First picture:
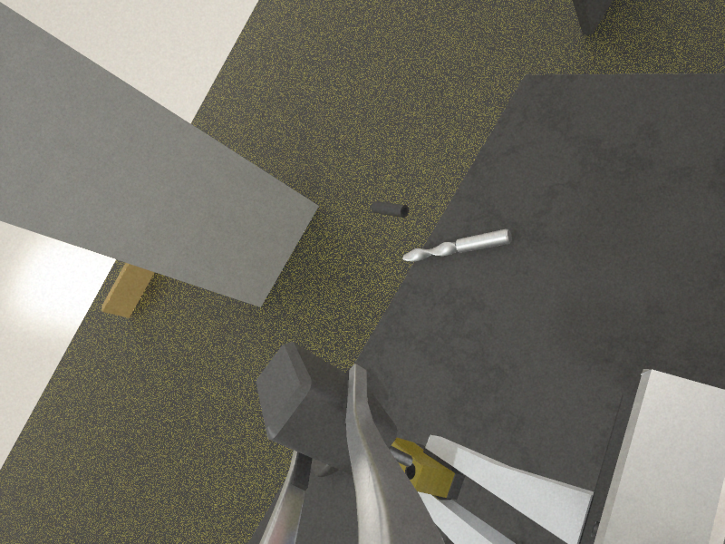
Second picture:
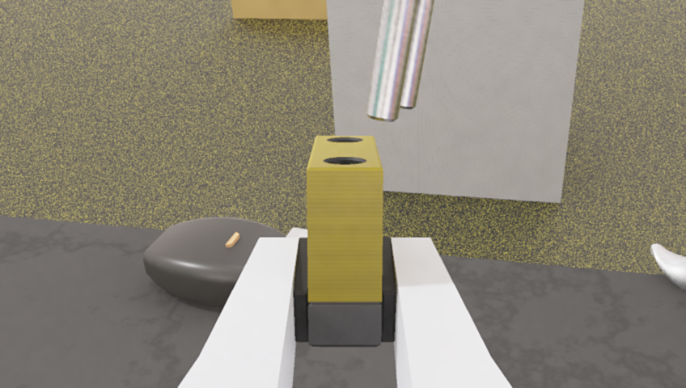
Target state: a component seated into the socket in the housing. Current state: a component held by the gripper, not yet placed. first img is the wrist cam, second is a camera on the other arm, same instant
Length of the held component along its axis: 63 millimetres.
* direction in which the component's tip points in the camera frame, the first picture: [0.71, 0.55, 0.44]
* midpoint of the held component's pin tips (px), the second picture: (392, 112)
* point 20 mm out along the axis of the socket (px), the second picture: (344, 16)
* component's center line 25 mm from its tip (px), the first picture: (355, 423)
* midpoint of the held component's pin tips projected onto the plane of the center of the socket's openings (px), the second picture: (391, 154)
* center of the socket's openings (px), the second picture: (344, 149)
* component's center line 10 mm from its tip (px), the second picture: (404, 44)
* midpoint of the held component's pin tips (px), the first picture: (398, 445)
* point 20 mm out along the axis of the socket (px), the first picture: (361, 450)
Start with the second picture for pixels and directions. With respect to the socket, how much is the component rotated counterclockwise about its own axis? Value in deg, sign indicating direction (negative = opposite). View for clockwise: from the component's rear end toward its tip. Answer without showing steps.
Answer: -13
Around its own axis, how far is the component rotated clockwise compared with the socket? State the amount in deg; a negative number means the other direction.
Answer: 13
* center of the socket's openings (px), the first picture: (397, 459)
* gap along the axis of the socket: 6.2 mm
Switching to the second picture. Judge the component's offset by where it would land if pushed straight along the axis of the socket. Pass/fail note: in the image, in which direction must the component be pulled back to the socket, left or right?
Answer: Left
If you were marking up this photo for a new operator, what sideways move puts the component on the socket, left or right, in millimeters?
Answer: Left, 7.1 mm
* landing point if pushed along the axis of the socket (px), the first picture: (409, 448)
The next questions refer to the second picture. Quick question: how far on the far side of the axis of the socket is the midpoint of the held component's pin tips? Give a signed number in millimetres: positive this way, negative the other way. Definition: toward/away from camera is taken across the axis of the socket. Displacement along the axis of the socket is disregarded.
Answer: -4.1
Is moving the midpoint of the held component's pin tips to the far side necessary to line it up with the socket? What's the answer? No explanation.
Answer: yes
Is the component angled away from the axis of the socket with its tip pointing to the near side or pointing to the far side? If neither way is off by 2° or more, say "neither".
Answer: neither
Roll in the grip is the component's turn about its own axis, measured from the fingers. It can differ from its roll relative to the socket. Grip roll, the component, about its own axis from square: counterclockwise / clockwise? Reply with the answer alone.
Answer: counterclockwise
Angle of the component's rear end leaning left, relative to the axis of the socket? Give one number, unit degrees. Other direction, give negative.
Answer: -9
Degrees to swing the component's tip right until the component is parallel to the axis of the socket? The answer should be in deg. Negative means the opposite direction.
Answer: 9
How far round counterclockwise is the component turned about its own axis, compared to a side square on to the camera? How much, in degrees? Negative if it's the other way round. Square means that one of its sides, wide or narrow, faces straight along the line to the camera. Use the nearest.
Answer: -8
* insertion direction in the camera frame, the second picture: [0.00, 0.97, 0.23]
